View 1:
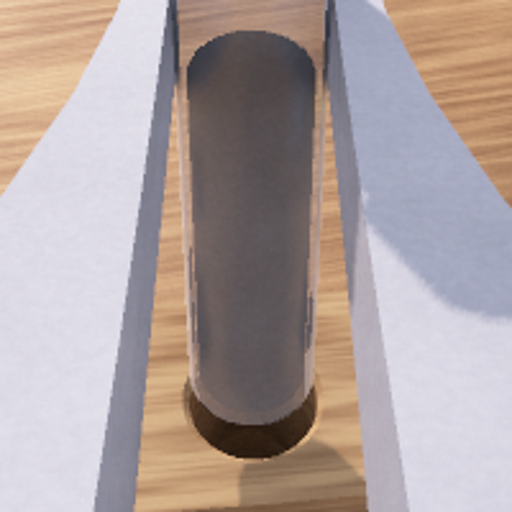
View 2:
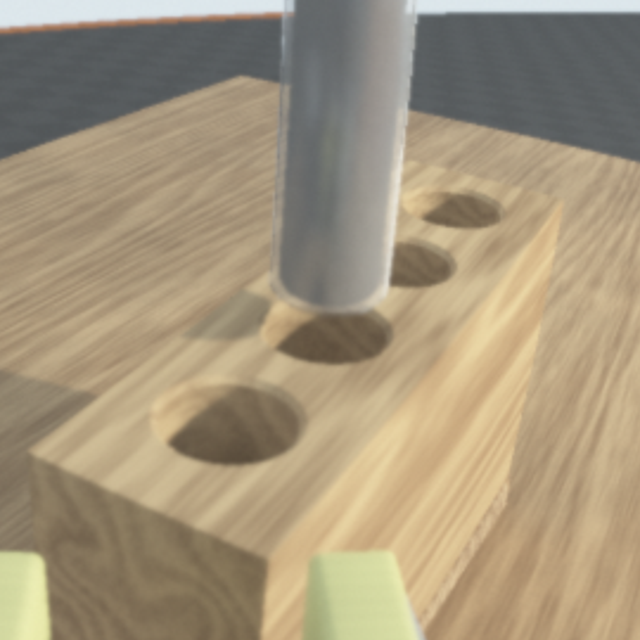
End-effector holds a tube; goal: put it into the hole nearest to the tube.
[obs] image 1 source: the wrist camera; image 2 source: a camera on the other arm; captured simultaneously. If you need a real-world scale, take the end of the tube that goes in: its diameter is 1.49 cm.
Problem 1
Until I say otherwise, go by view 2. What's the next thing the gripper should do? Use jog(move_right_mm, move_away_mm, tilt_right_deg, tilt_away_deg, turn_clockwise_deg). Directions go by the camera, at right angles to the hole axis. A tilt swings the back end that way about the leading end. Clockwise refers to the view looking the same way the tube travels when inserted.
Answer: jog(0.2, -0.3, 0, 0, 0)
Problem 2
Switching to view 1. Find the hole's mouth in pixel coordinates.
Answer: (253, 398)
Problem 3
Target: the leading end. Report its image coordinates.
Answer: (251, 375)
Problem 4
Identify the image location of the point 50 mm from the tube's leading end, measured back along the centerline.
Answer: (251, 77)
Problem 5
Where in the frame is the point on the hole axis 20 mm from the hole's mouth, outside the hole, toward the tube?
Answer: (253, 297)
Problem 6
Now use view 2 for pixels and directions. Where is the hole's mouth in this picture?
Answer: (325, 328)
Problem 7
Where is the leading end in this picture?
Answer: (327, 290)
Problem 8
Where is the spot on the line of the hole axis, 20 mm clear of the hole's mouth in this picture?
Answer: (338, 182)
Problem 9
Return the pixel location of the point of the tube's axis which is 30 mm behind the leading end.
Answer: (346, 57)
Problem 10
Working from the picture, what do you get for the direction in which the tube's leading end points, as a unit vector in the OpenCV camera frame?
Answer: [-0.02, 0.90, 0.44]
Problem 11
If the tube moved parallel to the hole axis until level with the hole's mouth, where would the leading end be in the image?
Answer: (324, 326)
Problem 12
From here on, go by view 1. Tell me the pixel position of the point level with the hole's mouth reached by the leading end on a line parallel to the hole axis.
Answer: (251, 400)
